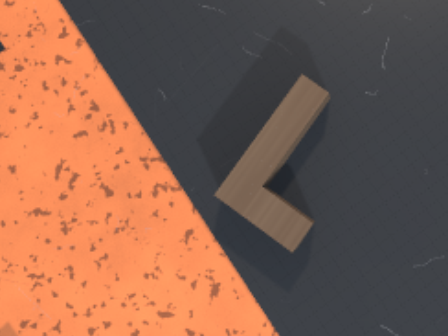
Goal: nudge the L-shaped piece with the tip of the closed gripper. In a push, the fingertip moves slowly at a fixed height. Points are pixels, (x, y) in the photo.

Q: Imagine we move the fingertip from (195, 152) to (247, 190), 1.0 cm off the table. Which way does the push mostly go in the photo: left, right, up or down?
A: right

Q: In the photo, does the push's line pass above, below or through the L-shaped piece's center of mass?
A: Below it

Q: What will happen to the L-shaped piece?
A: It slides, and turns counterclockwise by about 20° (seen from above).
